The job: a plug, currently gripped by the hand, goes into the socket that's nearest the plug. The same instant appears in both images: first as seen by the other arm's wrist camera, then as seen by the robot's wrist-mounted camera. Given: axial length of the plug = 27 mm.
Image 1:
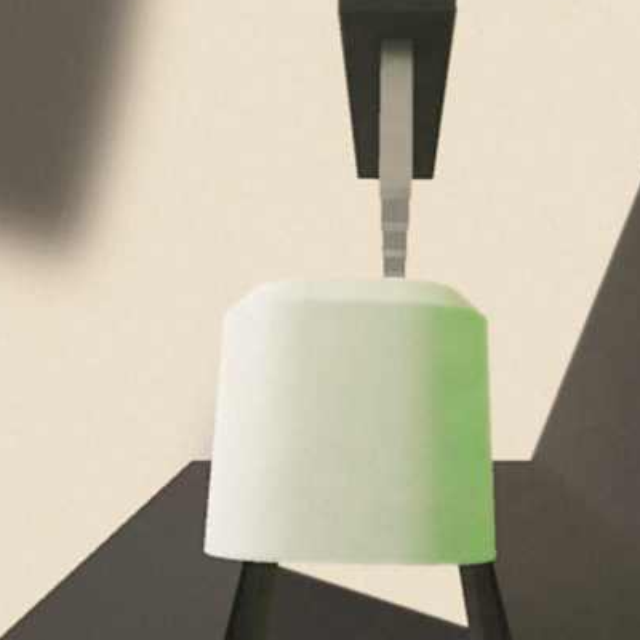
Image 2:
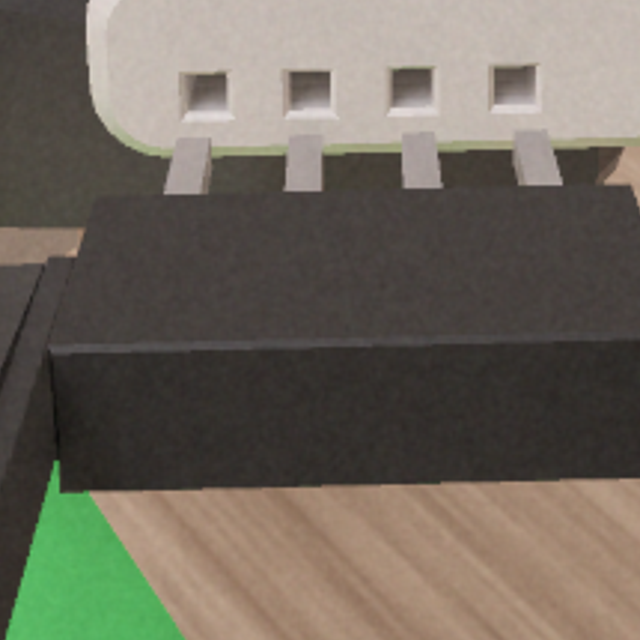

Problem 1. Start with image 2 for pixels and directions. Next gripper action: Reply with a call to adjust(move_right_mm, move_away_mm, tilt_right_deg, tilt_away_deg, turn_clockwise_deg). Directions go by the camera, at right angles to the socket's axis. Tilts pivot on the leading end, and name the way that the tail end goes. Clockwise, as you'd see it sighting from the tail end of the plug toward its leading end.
adjust(0.0, 0.0, 0, 0, 0)
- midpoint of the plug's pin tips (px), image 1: (394, 241)
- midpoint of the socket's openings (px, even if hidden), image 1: (393, 335)
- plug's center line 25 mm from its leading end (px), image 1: (397, 6)
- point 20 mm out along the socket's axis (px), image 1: (395, 127)
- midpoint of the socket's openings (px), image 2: (361, 92)
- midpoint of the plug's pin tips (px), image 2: (362, 149)
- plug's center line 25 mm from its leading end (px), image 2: (367, 386)
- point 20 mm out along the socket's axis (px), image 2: (364, 241)
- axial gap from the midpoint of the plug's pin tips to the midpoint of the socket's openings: 9 mm
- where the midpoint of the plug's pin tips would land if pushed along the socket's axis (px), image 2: (361, 92)
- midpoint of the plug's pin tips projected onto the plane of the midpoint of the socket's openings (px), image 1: (393, 335)
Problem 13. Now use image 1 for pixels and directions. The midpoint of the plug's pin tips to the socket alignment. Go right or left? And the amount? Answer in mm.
0 mm
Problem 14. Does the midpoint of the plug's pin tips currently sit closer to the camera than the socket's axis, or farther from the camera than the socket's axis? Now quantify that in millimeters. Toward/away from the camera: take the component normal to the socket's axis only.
0 mm
